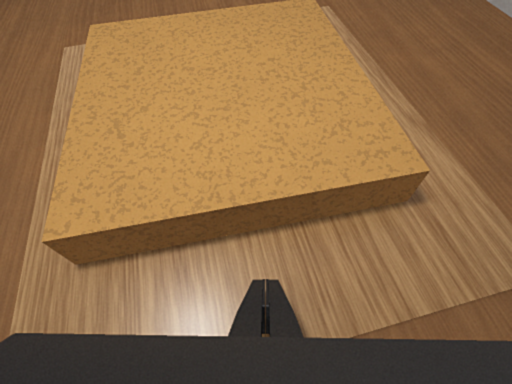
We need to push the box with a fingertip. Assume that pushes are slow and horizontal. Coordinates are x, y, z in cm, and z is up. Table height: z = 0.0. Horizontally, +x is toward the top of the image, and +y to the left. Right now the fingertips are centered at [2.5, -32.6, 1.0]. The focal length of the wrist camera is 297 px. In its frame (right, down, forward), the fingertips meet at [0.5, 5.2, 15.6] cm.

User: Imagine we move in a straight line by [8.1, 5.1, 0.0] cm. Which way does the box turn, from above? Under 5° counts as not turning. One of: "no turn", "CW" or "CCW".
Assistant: CW

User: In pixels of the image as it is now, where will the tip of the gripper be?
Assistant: [188, 170]

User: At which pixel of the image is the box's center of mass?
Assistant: [223, 98]

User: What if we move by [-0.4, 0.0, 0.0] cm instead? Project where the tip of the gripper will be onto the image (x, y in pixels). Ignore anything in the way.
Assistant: [265, 298]

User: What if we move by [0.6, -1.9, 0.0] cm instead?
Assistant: [301, 279]
